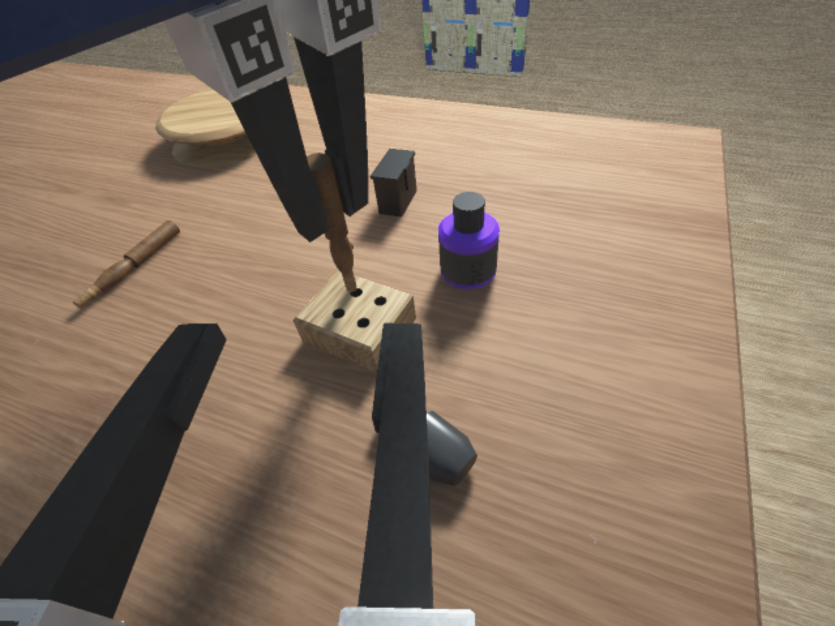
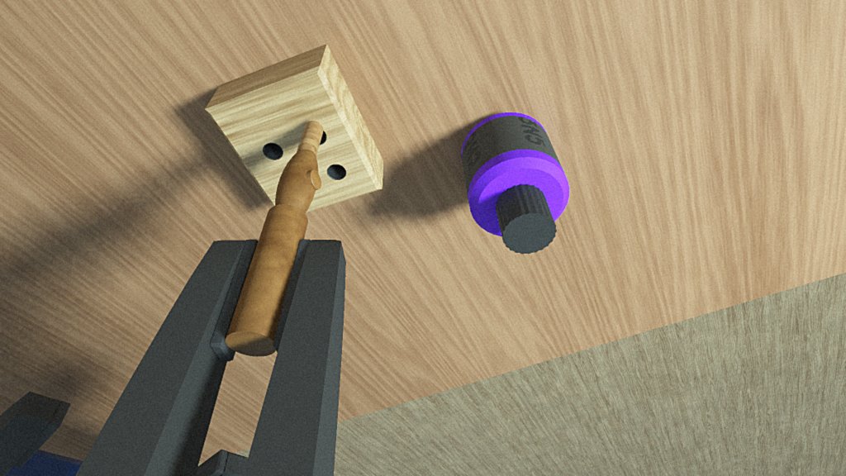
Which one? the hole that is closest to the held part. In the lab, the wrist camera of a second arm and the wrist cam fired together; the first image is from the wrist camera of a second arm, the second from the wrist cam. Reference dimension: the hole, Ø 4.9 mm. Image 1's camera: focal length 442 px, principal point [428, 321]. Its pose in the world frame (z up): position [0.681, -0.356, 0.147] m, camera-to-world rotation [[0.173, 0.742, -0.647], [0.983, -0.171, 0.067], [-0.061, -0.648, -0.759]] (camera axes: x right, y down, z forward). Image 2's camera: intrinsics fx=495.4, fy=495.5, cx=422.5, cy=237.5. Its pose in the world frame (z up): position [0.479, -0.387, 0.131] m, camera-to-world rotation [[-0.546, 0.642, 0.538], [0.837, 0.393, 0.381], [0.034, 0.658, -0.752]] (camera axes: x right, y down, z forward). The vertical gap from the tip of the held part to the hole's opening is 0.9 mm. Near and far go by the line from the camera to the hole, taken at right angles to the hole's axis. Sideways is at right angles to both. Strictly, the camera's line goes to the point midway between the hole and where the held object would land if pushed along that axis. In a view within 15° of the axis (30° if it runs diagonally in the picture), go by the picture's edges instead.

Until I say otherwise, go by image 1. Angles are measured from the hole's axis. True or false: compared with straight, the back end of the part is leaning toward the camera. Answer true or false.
true
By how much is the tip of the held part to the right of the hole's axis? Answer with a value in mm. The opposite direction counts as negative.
-1.4
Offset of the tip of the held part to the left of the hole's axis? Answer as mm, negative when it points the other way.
+1.4
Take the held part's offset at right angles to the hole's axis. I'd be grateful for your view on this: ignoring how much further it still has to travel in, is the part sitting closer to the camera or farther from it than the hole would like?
farther
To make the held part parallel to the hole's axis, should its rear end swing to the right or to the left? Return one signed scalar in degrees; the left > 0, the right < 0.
0
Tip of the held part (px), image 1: [351, 287]
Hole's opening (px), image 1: [356, 292]
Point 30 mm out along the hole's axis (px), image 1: [341, 235]
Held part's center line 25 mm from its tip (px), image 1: [340, 246]
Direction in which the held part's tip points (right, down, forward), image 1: [0.02, 0.55, 0.84]
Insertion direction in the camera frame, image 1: [0.06, 0.65, 0.76]
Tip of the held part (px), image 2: [314, 128]
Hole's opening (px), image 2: [316, 136]
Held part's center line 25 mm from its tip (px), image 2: [294, 195]
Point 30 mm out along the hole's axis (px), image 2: [298, 206]
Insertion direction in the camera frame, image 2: [-0.03, -0.66, 0.75]
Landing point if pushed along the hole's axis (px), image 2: [314, 126]
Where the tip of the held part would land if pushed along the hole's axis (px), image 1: [352, 289]
